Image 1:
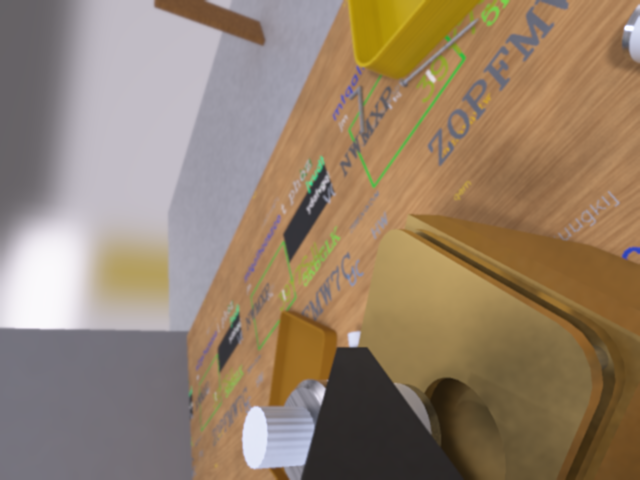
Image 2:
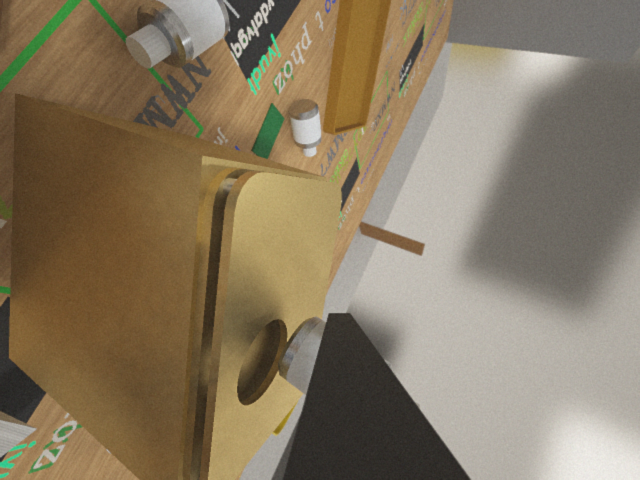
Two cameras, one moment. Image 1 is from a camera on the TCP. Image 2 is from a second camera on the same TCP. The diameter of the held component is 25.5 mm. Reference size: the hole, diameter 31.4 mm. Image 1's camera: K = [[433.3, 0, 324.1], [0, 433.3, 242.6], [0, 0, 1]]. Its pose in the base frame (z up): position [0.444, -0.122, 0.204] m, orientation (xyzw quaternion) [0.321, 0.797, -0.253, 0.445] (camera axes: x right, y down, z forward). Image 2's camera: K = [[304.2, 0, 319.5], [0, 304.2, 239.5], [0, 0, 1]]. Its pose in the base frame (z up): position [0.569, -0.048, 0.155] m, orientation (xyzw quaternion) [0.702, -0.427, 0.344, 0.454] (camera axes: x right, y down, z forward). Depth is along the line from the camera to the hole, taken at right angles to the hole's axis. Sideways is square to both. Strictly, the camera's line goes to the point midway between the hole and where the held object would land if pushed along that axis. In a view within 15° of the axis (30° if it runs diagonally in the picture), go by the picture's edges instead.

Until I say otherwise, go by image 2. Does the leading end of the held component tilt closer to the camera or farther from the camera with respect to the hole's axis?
Closer

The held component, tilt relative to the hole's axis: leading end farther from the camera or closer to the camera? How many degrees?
7 degrees closer

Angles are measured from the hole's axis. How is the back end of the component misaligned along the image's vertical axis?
Tilted down

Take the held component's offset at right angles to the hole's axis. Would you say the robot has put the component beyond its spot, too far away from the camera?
Yes
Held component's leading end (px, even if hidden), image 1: [410, 431]
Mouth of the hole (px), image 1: [457, 438]
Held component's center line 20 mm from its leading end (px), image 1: [354, 433]
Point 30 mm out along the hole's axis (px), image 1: [359, 464]
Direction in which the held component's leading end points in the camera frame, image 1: [0.83, 0.20, 0.52]
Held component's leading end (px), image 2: [295, 342]
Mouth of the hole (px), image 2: [265, 360]
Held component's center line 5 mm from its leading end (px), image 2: [306, 350]
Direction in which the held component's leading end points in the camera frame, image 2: [-0.83, -0.44, 0.35]
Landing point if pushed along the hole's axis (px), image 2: [281, 337]
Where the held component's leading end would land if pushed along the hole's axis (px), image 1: [429, 427]
